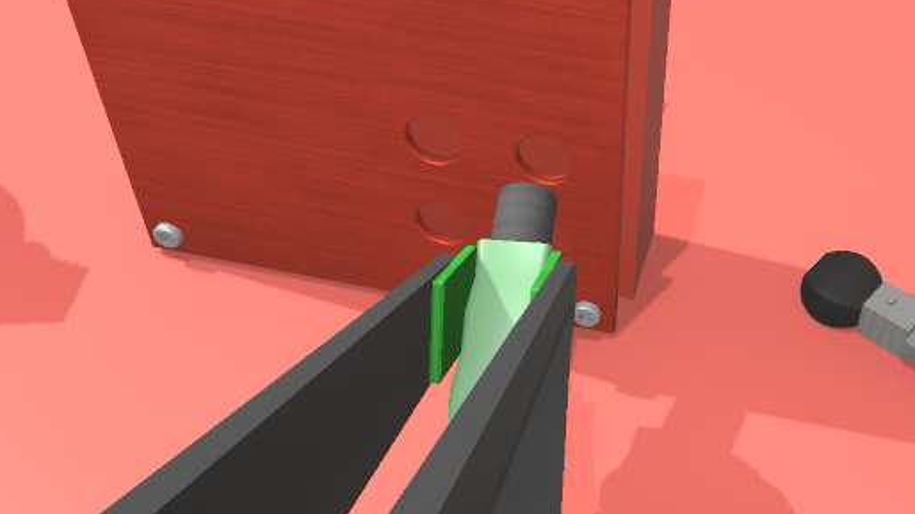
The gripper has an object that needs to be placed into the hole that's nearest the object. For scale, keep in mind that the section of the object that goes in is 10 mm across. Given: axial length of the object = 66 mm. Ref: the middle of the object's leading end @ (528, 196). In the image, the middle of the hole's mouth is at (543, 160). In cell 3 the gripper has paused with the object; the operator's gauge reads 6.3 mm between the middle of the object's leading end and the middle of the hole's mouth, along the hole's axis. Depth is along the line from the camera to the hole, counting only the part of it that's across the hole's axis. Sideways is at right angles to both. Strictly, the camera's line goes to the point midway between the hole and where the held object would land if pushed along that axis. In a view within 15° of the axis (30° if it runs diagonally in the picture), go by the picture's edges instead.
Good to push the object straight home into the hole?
Not yet. Swing the object's back end 14° left and 17° closer to the camera, pivoting on its leading end. Move the object 3.1 mm closer to the camera. Then guide it straight in.
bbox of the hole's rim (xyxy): [515, 137, 572, 183]
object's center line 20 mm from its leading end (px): (510, 305)
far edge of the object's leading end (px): (521, 207)
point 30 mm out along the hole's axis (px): (486, 284)
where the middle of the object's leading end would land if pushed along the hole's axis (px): (539, 173)
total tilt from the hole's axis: 21°
